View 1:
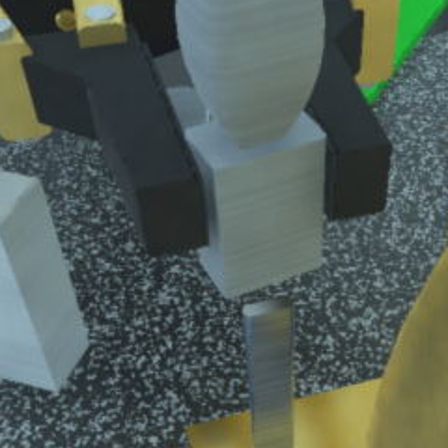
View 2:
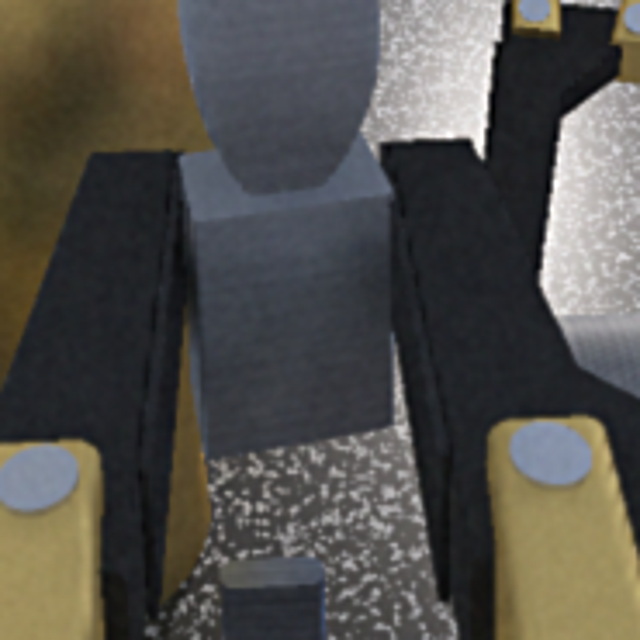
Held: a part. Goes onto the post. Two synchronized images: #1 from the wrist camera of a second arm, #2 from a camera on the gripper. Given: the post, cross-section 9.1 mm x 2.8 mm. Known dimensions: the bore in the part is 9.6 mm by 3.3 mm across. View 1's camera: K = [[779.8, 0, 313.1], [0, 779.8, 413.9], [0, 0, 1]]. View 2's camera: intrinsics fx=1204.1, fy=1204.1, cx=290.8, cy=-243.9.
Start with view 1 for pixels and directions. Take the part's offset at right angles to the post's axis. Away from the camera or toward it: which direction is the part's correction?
Away from the camera.
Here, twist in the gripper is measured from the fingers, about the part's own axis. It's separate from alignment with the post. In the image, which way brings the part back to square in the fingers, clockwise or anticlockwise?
clockwise
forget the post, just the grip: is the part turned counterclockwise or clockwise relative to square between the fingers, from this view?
counterclockwise
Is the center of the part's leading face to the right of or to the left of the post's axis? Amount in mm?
left, 1 mm
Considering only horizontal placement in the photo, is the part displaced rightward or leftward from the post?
It's displaced leftward.
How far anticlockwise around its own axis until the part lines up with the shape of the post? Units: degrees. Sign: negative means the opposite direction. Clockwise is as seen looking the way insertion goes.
-10.0
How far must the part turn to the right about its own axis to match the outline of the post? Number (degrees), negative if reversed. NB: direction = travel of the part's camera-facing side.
-10.0
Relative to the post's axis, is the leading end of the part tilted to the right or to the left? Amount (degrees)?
0.0°
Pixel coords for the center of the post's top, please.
(268,306)
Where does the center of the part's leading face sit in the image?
(261,264)
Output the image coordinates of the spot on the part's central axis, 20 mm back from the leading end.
(255,148)
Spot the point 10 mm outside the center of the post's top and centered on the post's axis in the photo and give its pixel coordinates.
(266,261)
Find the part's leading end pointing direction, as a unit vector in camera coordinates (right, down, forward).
[-0.02, 0.62, 0.79]
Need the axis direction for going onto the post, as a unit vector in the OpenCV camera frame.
[-0.02, 0.62, 0.79]
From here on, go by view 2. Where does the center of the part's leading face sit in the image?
(290,403)
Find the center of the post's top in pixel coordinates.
(271,572)
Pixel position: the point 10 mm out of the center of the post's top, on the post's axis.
(268,474)
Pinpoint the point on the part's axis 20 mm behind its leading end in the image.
(283,198)
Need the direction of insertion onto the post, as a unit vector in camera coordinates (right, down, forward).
[0.03, 0.98, 0.21]
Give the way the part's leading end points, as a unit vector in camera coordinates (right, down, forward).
[0.03, 0.98, 0.21]
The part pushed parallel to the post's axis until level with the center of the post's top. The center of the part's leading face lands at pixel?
(294,530)
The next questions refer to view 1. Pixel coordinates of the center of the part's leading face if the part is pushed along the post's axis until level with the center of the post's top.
(263,325)
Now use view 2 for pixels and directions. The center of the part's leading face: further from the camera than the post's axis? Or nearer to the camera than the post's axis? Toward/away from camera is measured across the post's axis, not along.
further
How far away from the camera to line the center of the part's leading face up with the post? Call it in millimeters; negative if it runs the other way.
-4
